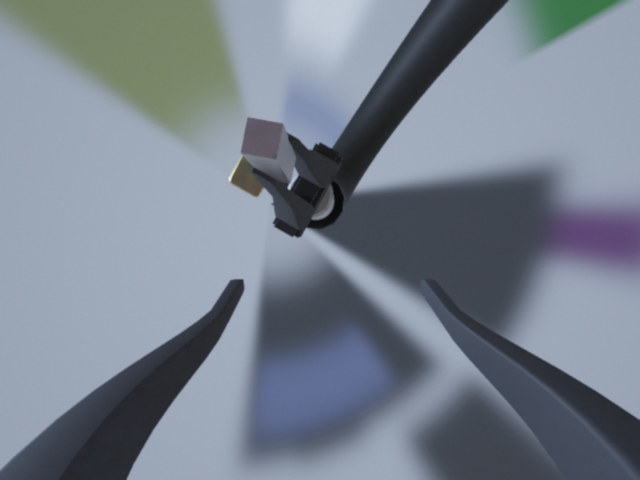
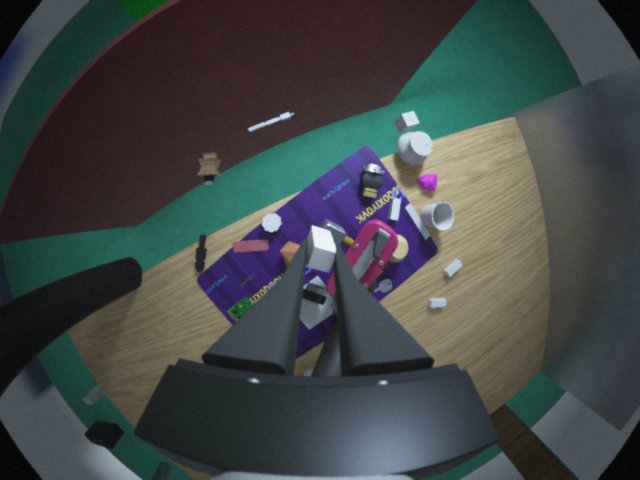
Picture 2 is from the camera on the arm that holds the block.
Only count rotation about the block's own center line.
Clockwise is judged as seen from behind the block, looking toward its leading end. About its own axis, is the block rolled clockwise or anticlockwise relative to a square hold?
clockwise
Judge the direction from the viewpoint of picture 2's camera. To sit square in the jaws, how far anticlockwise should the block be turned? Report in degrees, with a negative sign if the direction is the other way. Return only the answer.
19
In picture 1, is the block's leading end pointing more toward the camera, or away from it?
toward
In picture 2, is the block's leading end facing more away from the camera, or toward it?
away
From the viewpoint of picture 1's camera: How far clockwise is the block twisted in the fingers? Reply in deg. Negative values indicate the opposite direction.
-19
